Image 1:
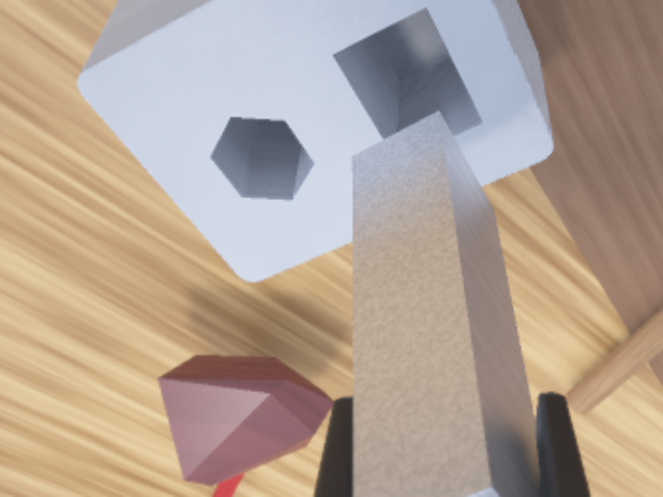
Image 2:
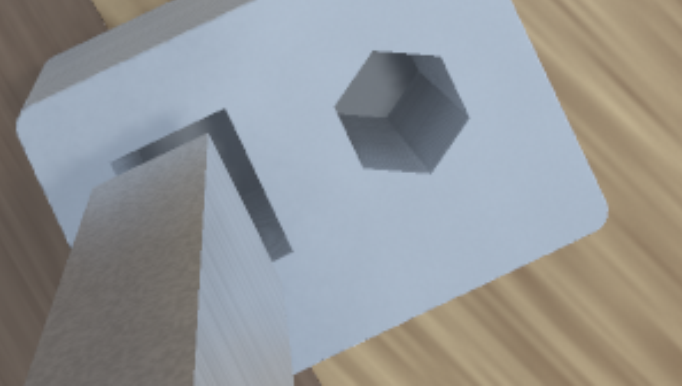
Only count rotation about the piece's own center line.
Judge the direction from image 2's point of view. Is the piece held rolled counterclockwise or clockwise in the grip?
Counterclockwise
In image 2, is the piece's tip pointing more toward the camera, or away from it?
Away
